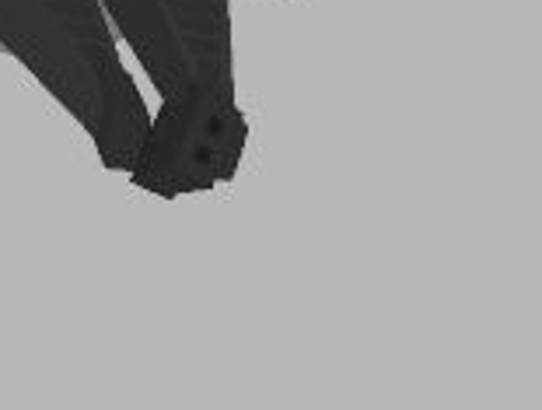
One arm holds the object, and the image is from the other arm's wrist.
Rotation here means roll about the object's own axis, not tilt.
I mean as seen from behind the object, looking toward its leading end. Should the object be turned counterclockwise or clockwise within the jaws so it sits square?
clockwise

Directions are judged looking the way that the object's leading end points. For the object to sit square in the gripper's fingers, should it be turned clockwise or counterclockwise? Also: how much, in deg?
clockwise, 18.0°

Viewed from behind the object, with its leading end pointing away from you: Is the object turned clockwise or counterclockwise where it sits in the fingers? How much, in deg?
counterclockwise, 18.0°
